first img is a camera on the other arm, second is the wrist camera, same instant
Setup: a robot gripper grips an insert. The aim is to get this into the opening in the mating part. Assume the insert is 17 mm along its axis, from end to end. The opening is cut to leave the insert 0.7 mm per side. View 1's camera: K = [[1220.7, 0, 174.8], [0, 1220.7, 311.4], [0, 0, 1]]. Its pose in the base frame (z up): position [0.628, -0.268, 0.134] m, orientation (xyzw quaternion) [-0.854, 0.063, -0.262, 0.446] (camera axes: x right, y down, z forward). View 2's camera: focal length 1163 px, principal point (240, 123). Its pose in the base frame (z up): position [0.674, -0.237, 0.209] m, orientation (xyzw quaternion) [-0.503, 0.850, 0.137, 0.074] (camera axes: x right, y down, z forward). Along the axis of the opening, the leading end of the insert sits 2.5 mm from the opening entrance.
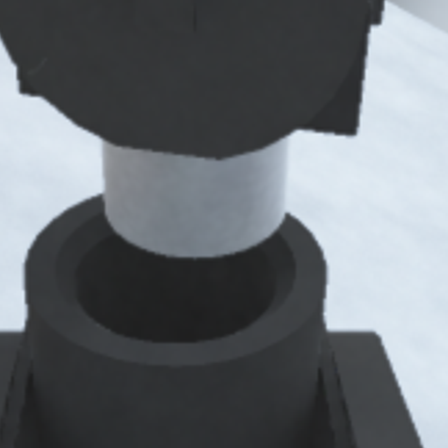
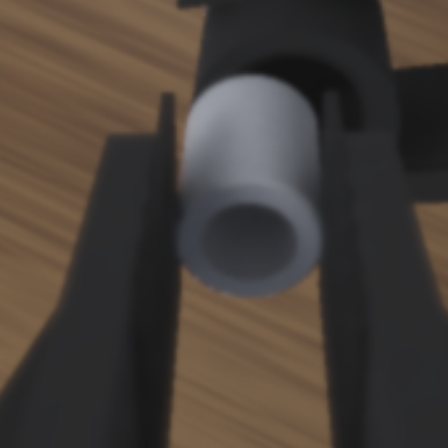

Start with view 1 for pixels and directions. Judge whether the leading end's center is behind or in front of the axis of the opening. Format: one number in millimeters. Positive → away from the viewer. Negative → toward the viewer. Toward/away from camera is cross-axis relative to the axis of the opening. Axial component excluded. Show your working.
View 1: leading end at (195, 202), opening at (175, 264)
View 2: leading end at (251, 133), opening at (294, 125)
Let g be the gap along the axis, d the offset away from view 1's camera, and s the offset to the right in view 1
s ≈ 1.4 mm
In view 1 it looks 4.4 mm out along the axis: 0.8 g + 0.6 d - 0.01 s = 4.4
In view 2 it looks -4.1 mm across the axis (right is positive): -0.98 d - 0.2 s = -4.1
Solving: g = 2.6 mm, d = 3.9 mm
=> 3.9
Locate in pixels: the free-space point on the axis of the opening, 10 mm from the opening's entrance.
(175, 138)
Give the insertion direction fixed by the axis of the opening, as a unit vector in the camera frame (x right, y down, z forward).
[0.00, 0.77, 0.63]
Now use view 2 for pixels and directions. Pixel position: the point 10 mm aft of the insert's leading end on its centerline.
(250, 192)
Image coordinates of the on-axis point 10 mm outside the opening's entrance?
(294, 181)
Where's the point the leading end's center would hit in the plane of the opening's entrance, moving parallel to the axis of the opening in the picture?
(252, 120)
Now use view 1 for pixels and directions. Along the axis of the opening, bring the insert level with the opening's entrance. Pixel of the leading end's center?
(195, 231)
